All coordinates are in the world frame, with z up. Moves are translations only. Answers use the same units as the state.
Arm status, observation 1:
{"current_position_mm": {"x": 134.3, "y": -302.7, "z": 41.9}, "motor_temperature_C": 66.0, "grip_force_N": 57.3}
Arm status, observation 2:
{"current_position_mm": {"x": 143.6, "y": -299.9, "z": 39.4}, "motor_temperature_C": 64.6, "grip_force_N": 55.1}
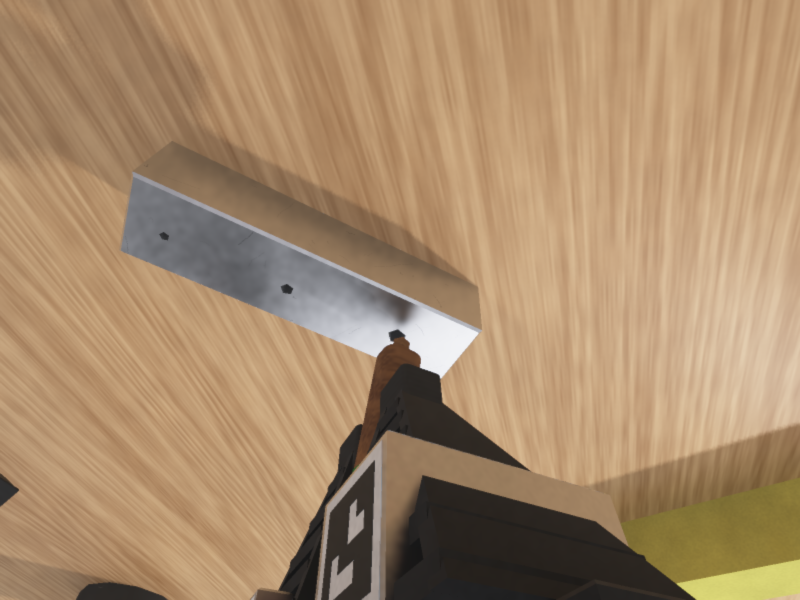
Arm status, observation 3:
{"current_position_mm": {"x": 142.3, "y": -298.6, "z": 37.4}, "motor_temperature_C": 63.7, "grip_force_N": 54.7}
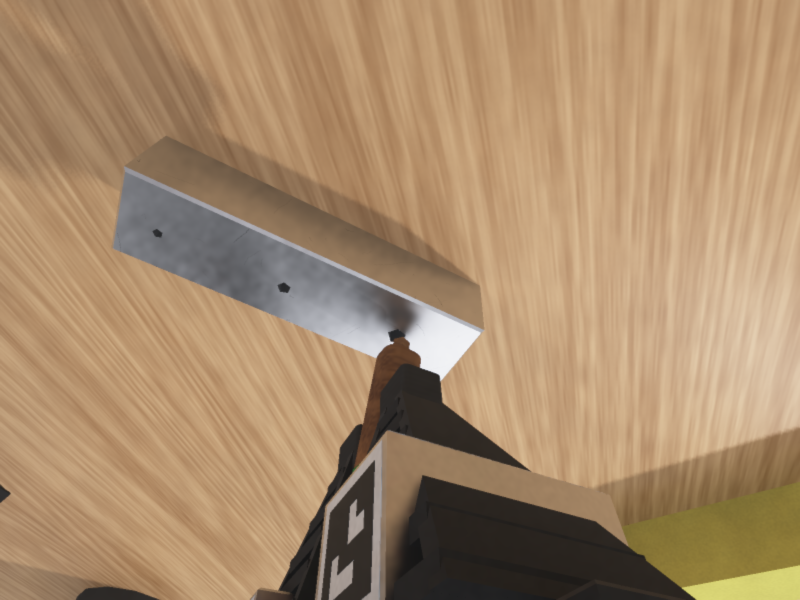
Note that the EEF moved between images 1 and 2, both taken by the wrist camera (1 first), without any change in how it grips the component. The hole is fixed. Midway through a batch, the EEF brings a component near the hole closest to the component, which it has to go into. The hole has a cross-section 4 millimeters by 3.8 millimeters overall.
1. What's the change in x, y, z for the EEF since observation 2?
{"x": -1.3, "y": 1.3, "z": -2.0}

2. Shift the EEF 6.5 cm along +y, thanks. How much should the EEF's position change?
{"x": 0.0, "y": 65.0, "z": 0.0}
